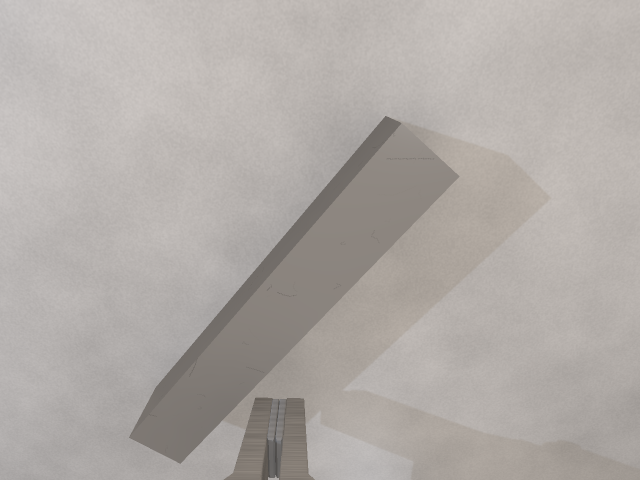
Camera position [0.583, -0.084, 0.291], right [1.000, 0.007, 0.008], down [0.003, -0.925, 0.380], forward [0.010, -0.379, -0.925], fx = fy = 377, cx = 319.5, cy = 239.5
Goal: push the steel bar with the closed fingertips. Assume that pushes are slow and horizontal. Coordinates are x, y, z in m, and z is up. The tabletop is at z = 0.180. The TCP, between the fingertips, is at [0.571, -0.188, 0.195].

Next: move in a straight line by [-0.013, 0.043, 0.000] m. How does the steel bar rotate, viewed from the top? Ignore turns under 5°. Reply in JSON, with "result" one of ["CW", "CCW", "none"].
{"result": "CW"}

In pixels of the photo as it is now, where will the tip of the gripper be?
[232, 309]

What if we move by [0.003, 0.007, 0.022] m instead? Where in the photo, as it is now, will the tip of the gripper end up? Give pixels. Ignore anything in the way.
[281, 462]

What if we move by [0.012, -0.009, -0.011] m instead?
[316, 410]

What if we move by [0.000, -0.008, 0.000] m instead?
[281, 433]

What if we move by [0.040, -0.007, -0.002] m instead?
[393, 426]
